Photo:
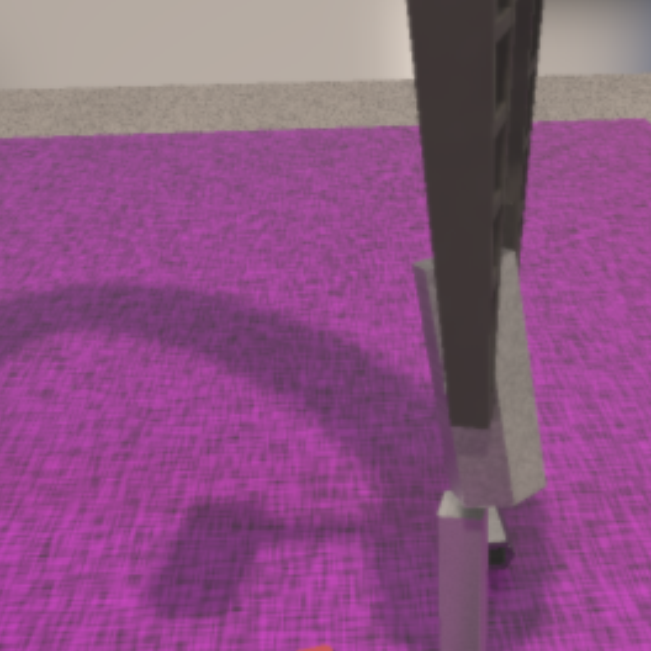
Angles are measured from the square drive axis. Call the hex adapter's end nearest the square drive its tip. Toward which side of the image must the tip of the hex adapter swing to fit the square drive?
Left
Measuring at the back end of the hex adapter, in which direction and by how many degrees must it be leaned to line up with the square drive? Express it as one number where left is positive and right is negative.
-9.0°
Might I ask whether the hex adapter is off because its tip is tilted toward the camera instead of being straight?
Yes
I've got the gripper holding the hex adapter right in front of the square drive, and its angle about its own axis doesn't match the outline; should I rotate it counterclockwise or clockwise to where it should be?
Rotate it 27.8° clockwise.
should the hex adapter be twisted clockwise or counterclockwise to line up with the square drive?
clockwise
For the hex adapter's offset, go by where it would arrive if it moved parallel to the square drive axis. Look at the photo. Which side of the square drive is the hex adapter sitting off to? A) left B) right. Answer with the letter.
B
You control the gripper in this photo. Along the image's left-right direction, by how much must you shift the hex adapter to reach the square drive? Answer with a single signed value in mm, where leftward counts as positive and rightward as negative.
+7.1 mm
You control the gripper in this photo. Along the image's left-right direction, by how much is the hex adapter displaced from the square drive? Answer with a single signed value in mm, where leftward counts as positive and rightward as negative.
-7.1 mm
